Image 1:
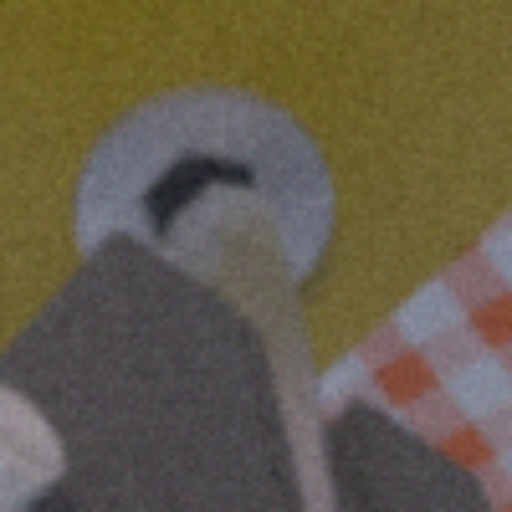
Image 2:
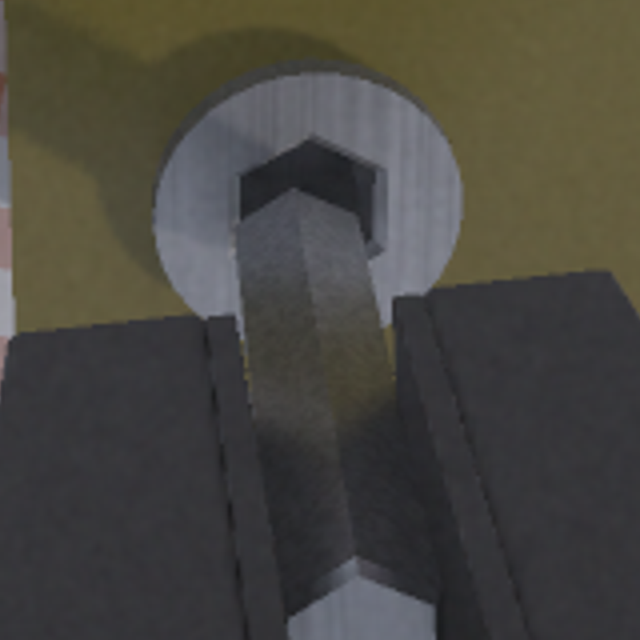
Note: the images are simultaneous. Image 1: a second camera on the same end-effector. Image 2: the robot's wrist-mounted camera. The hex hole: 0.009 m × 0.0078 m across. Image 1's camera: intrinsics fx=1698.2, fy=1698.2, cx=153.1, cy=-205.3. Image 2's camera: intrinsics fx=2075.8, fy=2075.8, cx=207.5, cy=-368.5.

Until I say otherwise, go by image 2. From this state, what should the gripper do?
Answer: Swing the held hex bit's rear end 4° away from the viewer, pivoting on its tip. Twist it 4° clockwise, as seen from its rear end. Shift the held hex bit 1.2 mm to the right and 0.8 mm toward the viewer. Then guide it straight in.
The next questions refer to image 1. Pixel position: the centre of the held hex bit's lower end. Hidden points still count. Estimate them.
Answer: x=228, y=225
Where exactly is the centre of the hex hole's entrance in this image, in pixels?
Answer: x=204, y=213
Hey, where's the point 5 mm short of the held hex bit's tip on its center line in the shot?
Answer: x=236, y=272
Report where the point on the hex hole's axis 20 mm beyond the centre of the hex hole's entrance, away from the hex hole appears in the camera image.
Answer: x=238, y=401
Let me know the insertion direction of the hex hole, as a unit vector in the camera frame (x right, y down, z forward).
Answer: [-0.07, -0.32, 0.95]
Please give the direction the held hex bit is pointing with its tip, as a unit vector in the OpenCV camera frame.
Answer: [-0.06, -0.38, 0.92]
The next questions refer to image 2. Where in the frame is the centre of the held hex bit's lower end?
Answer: x=296, y=249
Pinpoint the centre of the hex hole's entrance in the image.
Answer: x=309, y=214
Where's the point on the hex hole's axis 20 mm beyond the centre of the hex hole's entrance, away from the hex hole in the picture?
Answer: x=364, y=438
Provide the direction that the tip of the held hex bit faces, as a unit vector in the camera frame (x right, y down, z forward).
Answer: [-0.04, -0.22, 0.98]
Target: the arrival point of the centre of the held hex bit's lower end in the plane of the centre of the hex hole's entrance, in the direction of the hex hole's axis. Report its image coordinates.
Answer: x=292, y=231
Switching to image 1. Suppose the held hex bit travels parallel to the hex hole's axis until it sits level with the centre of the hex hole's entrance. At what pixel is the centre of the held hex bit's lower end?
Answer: x=225, y=211
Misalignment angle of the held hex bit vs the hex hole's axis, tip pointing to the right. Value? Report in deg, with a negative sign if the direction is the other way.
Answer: 1
